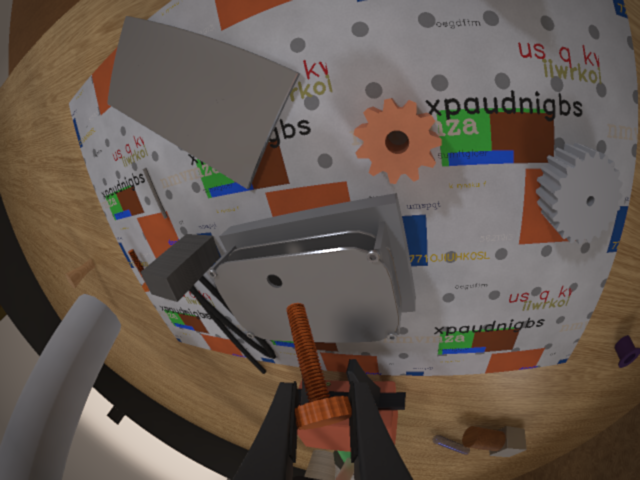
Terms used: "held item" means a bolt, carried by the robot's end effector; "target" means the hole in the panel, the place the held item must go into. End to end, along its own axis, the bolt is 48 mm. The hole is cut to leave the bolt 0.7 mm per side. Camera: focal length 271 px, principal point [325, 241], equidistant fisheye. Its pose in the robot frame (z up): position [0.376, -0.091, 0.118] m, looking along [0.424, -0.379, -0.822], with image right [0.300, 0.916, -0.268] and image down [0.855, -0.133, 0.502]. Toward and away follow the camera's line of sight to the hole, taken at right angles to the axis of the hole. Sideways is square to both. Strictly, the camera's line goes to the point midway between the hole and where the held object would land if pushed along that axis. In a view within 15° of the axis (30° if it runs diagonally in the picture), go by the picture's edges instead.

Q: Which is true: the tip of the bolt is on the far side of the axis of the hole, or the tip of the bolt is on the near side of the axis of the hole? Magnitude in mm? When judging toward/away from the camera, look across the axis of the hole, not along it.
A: Near side, 22.3 mm

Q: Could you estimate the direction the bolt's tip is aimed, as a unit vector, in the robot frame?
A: [-0.36, -0.41, -0.84]

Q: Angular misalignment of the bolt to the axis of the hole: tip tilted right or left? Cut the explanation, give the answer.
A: Left

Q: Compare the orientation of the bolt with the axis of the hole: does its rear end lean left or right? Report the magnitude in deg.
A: Right, 33 degrees

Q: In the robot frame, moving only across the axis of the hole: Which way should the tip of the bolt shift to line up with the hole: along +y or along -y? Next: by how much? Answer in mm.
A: -y, 26.2 mm

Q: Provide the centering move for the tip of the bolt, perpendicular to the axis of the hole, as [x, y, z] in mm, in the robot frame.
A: [5.2, -26.2, 0.0]

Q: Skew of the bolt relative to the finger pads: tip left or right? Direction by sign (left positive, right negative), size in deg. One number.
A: 15

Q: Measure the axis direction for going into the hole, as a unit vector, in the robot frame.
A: [0.00, 0.00, -1.00]

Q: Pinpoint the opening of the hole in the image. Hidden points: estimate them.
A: [274, 281]

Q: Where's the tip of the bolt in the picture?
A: [295, 307]

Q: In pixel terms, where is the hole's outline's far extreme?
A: [271, 286]

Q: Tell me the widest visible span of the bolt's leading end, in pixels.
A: 18 px

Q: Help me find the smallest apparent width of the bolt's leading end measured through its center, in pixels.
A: 10 px

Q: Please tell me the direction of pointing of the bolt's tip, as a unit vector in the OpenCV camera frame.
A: [-0.26, -0.67, 0.69]

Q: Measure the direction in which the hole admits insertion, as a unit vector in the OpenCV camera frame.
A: [0.27, -0.50, 0.82]

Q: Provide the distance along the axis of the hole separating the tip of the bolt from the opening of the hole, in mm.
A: 27.3 mm

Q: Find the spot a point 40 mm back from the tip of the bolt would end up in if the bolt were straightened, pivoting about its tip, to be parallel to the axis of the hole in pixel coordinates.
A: [253, 389]

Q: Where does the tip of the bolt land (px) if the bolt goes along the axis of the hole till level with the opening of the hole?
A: [315, 269]

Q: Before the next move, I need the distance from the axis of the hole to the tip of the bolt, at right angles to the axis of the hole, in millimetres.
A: 26.7 mm
